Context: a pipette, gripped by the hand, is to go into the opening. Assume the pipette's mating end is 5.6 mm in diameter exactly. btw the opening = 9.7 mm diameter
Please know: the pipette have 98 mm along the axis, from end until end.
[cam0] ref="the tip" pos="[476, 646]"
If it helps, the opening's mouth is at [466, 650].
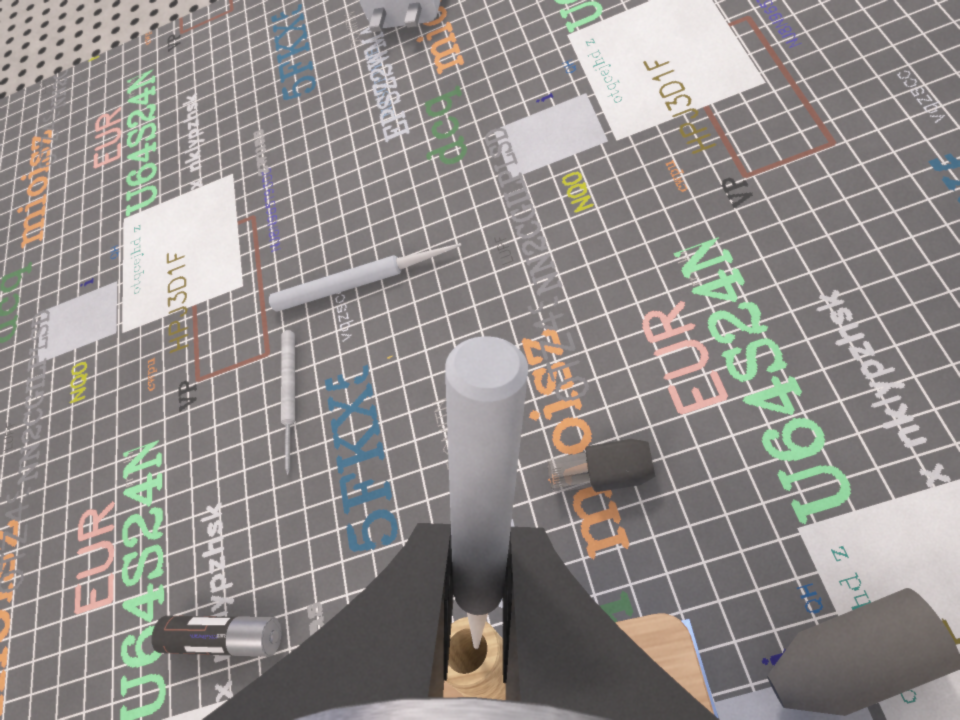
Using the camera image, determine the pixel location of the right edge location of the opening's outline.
[487, 648]
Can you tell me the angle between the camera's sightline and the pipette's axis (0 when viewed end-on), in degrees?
17 deg
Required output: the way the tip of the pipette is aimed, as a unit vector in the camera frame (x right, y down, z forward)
[-0.02, 0.63, 0.78]
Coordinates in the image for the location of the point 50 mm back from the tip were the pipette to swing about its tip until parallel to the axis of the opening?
[383, 548]
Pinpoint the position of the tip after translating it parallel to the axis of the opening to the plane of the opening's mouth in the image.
[478, 648]
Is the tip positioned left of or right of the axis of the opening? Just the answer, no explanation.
Right
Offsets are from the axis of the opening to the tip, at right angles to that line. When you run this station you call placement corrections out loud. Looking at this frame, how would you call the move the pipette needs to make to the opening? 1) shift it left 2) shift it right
1
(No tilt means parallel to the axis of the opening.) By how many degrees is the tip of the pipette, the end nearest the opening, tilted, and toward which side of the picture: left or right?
19° to the left
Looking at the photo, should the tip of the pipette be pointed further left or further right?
It should be pointed further right.
